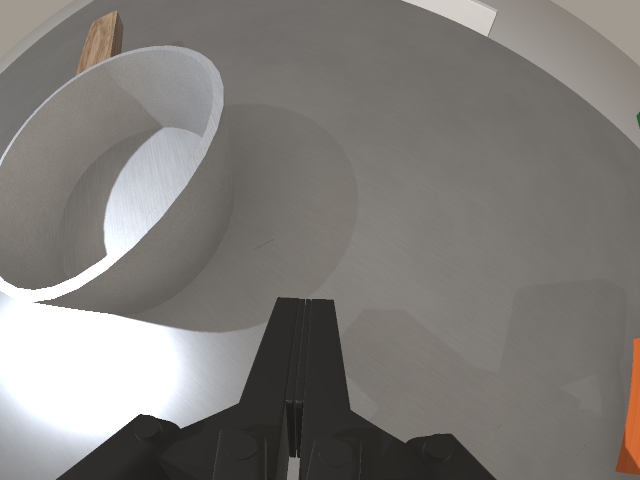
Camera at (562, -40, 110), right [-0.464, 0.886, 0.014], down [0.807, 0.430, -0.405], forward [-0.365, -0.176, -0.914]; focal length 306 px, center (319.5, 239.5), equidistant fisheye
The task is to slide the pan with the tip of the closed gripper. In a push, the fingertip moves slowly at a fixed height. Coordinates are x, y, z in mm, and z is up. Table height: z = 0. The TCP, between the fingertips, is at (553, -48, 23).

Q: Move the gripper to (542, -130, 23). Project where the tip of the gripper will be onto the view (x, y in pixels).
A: (133, 191)

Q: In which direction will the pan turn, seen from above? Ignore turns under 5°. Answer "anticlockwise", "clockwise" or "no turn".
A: no turn

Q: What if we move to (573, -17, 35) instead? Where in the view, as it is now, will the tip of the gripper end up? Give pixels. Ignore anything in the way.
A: (380, 446)

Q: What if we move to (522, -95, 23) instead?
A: (229, 183)

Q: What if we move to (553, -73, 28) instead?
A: (227, 283)

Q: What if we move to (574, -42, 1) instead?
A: (294, 394)
